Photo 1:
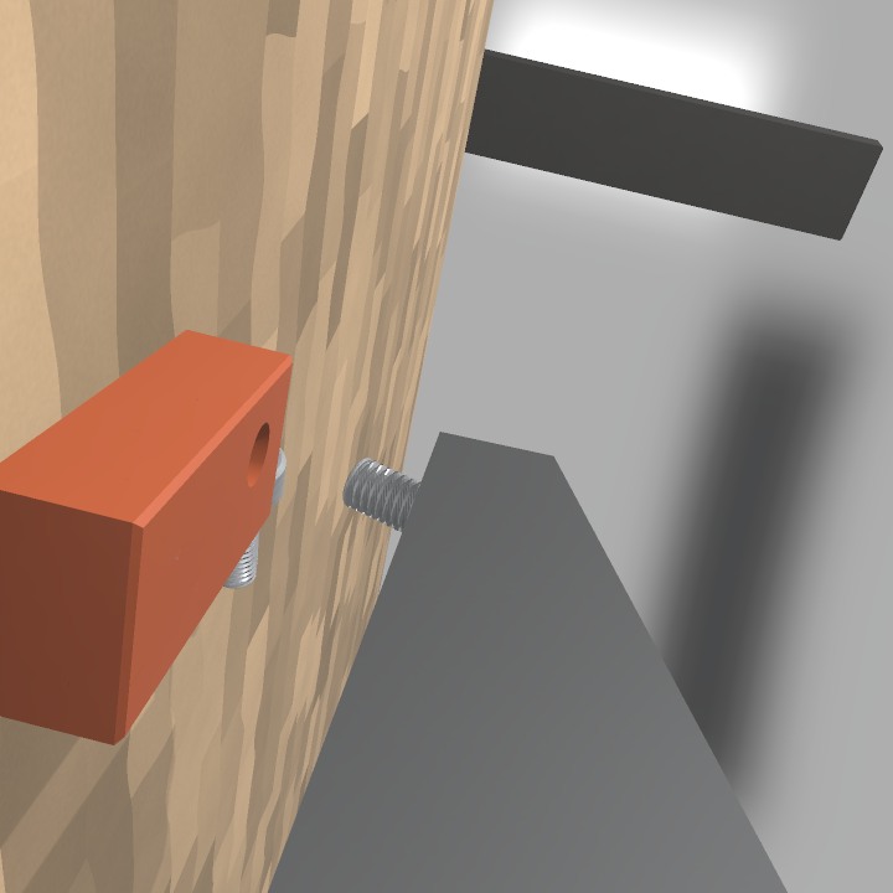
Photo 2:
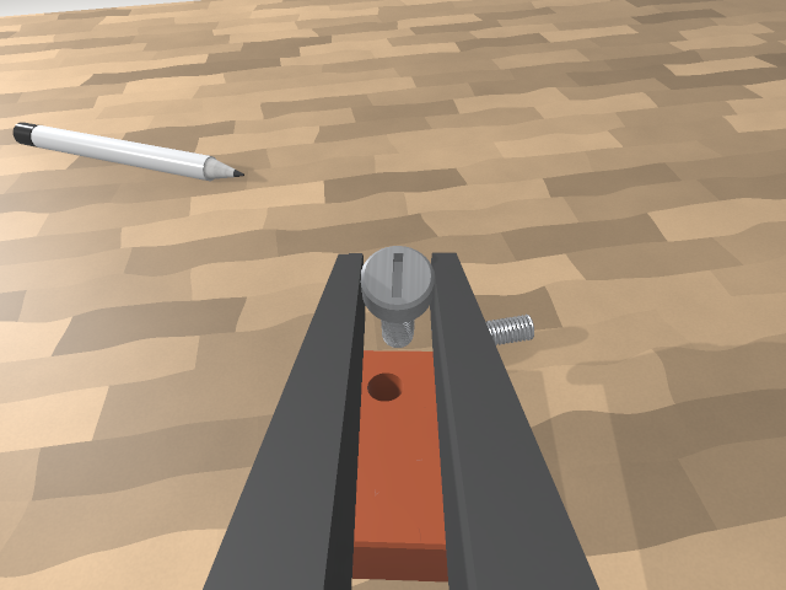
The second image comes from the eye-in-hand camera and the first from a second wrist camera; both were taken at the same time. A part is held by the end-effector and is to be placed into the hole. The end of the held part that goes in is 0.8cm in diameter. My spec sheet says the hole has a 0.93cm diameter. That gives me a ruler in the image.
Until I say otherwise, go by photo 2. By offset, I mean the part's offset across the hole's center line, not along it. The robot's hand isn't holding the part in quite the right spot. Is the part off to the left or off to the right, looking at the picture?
It's off to the right.
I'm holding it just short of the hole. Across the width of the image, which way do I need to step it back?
To the left.
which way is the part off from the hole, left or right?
right
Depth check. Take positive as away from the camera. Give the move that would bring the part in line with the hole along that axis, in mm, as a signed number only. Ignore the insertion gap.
-5.5
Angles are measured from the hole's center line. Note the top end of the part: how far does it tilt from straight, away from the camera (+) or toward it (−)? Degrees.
-20°
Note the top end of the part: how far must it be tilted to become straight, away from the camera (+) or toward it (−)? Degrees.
20°
